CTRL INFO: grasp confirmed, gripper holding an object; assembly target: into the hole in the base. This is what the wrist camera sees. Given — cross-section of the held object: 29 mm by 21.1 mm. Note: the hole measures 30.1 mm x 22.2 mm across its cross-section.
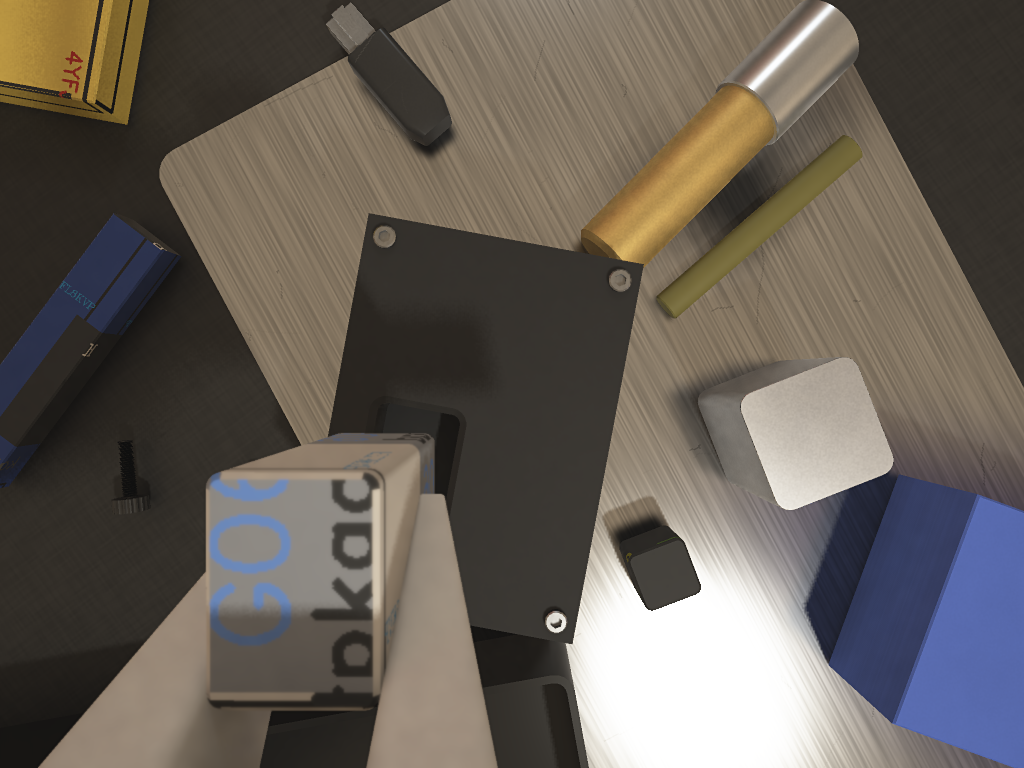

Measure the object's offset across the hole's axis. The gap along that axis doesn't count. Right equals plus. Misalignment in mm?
1 mm

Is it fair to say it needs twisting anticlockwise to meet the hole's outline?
No

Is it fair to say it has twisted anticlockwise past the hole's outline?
Yes

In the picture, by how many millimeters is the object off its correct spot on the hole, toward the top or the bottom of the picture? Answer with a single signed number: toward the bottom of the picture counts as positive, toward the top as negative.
+3 mm

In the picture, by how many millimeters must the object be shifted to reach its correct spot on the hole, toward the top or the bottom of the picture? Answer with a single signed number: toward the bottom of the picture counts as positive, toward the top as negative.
-3 mm

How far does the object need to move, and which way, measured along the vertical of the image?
3 mm toward the top
